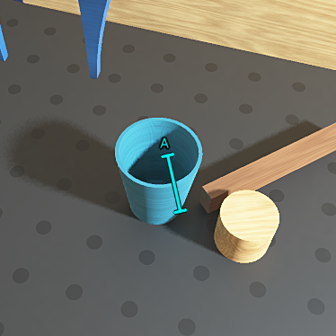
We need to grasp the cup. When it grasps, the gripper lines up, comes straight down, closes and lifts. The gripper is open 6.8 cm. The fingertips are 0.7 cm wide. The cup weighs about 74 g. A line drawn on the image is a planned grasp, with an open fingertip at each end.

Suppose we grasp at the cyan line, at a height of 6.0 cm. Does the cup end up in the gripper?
Yes.
